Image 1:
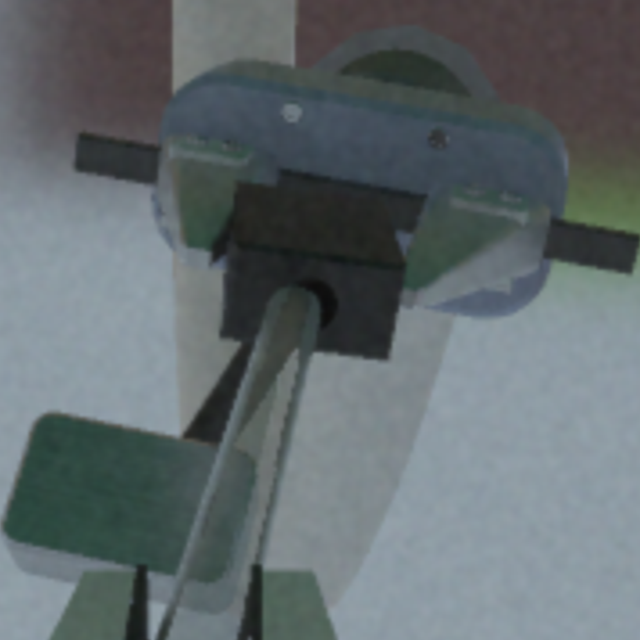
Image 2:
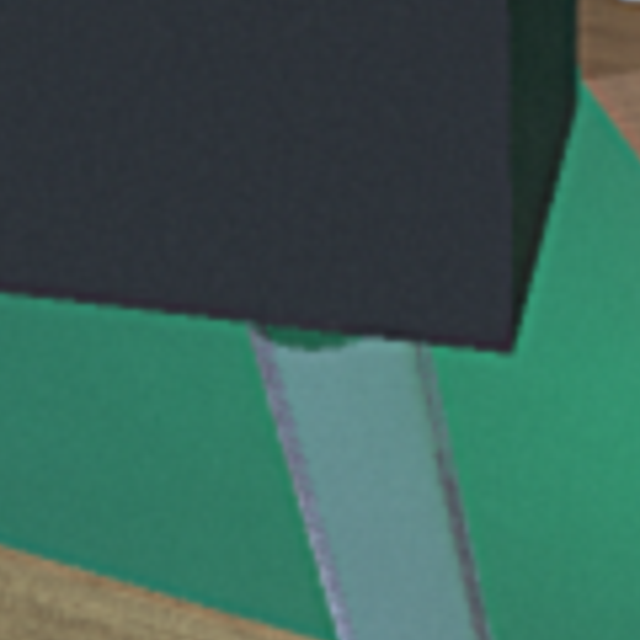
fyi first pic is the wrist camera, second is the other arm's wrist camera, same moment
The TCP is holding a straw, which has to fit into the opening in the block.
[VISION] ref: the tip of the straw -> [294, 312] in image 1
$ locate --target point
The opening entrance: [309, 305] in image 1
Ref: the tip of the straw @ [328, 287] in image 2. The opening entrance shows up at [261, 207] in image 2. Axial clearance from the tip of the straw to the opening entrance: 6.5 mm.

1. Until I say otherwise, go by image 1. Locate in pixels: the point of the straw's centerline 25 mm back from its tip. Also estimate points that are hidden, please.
[281, 358]

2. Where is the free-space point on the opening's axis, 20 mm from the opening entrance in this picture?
[314, 340]

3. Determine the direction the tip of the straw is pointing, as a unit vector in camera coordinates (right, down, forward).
[0.11, -0.38, 0.92]

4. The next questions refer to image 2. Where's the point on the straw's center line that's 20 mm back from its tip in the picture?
[383, 505]

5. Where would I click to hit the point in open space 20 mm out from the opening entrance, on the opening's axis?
[290, 432]

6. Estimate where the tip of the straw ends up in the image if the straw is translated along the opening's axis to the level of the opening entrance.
[320, 210]

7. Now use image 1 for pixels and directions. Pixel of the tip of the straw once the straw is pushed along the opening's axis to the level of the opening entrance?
[293, 301]

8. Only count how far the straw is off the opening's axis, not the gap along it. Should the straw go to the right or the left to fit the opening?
It should go to the right.

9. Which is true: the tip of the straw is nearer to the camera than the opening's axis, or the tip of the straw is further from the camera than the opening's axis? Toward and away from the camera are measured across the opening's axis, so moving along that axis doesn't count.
Nearer

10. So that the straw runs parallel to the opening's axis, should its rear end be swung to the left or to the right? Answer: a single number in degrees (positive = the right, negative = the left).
6.2

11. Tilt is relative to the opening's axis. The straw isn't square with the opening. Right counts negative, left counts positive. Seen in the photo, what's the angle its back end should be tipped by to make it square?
-6.2°

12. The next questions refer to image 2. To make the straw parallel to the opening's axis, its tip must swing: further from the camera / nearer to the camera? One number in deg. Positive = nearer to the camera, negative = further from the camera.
3.0

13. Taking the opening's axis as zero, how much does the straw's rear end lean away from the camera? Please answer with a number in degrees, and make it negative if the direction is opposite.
-3.0
